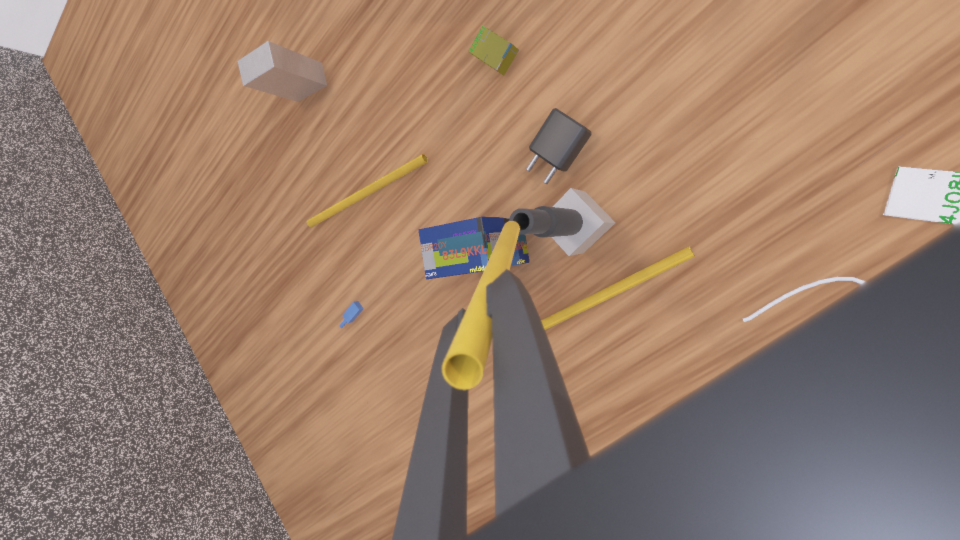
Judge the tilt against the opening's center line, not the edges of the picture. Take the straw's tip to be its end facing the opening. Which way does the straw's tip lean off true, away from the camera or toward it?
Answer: Away

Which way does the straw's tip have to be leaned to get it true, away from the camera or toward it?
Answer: Toward

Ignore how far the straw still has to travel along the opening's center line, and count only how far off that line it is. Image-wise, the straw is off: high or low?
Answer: Low

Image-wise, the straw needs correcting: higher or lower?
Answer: Higher

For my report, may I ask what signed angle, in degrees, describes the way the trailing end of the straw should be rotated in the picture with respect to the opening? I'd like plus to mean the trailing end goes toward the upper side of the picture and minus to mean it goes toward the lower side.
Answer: +10°

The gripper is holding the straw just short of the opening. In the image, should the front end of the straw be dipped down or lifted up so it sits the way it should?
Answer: down

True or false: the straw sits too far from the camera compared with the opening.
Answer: True

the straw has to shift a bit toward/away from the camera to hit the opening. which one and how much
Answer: toward, 1.8 mm

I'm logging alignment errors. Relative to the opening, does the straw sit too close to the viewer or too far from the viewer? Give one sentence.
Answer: It sits too far from the viewer.
